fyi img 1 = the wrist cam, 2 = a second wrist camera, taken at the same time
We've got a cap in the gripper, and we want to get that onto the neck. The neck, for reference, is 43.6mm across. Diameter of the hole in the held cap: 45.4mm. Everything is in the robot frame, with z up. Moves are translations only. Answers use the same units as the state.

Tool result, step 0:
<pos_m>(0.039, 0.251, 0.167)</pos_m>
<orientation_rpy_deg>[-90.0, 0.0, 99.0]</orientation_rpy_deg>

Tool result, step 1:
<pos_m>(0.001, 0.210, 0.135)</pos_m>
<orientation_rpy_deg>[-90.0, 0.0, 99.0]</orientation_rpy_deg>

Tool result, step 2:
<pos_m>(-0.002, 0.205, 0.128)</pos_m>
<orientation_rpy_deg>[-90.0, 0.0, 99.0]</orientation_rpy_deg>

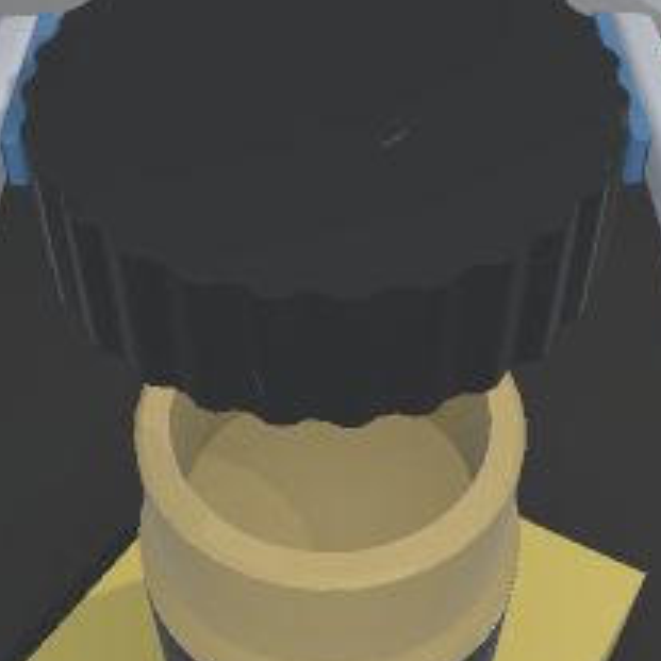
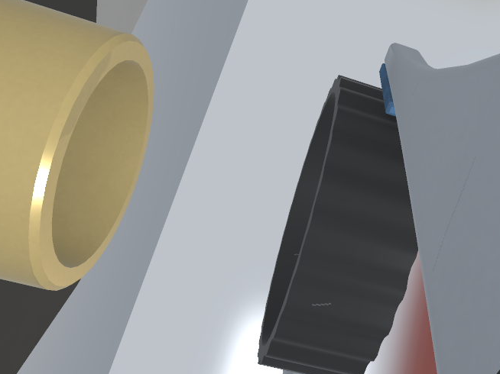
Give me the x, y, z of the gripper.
(-0.002, 0.205, 0.128)
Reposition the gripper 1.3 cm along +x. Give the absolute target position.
(0.011, 0.205, 0.128)
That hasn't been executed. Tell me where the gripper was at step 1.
(0.001, 0.210, 0.135)
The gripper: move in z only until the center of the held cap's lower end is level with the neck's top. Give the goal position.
(-0.002, 0.205, 0.095)
